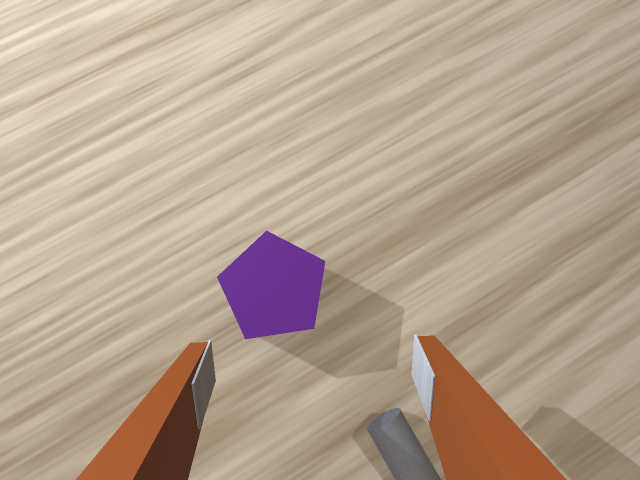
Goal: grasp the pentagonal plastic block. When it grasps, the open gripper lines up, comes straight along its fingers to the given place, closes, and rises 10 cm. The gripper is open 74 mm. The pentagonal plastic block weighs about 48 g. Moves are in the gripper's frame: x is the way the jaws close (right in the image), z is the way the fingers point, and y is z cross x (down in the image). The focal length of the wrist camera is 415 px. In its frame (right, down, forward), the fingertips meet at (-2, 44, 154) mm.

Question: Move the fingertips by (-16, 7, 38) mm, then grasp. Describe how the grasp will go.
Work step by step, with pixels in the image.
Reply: Open fingertips: (198, 323) and (358, 319)
Their height above the table: 20 mm
Way in: clear.
The fingers overlap it by 16 mm from their tips.
Width at the pads: 37 mm
Once gripped, the pads press on it about 20° from head-on.
Weight: about 48 g
Center of mass: (277, 289)
The pads can hold that.
Answer: It's held firmly, and lifts cleanly.

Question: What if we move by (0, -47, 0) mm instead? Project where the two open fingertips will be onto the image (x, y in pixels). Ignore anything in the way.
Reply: (199, 241) and (420, 236)

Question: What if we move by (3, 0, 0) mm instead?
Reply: (221, 360) and (420, 354)
